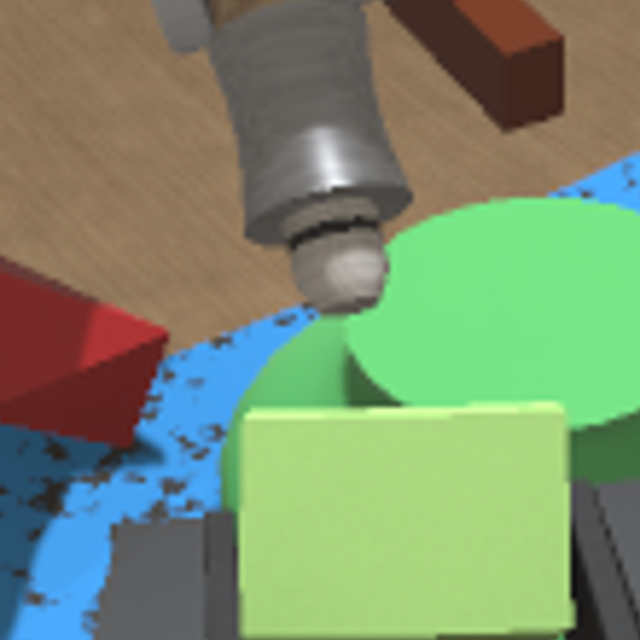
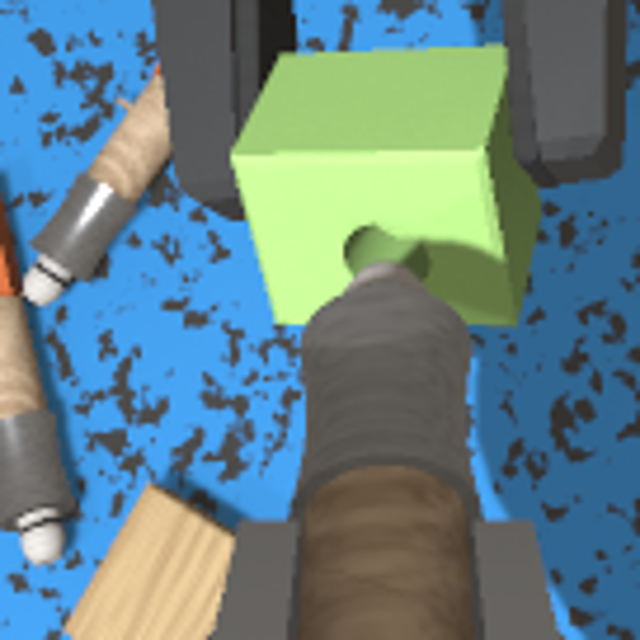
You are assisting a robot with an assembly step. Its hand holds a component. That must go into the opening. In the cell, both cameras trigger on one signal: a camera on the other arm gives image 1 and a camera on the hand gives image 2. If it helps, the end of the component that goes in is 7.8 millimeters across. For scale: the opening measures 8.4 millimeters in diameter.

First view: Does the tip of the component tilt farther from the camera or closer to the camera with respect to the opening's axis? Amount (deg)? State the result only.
Closer, 3°

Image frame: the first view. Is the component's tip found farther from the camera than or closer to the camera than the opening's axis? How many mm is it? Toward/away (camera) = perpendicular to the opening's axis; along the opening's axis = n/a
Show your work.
The first view: tip at [350, 307], opening at [388, 431]
The second view: tip at [385, 282], opening at [386, 259]
Let g be the gap along the axis, d the offset away from the first view's camera, and s the offset to the right in the first view
s ≈ -3.1 mm
In the first view it looks 10.5 mm out along the axis: 0.99 g - 0.17 d = 10.5
In the second view it looks 1.9 mm out along the axis: 0.67 g + 0.68 d + 0.31 s = 1.9
Solving: g = 9.7 mm, d = -5.3 mm
So: Closer, 5.3 mm

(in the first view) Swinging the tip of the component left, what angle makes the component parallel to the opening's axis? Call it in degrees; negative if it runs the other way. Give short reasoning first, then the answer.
Tip at [350, 307]
20 mm back along its center line: [300, 93]
If it were straight, that would be at [350, 83]
The difference has a component of 49.9 px left
At about 11.83 px/mm, that's 49.9 / 11.83 = 4.2 mm
Its back end leans asin(4.2 / 20) = 12° that way, so its tip points right
So: 12

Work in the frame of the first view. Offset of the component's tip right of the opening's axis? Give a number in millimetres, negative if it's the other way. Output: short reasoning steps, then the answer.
Tip at [350, 307], opening at [388, 431]
Gap along the axis ≈ 9.7 mm
Pushed straight in, it lands at [349, 421]
Its miss has a component of 39.4 px left
Scale that way ≈ 12.64 px/mm
Offset = 39.4 / 12.64 = 3.1 mm
So: -3.1
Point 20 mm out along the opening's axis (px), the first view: [388, 207]
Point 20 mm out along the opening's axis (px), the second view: [334, 414]
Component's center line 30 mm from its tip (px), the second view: [385, 573]
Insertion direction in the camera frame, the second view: [0.22, -0.48, 0.85]
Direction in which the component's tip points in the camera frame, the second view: [0.00, -0.50, 0.87]
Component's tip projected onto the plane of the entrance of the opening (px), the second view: [408, 212]
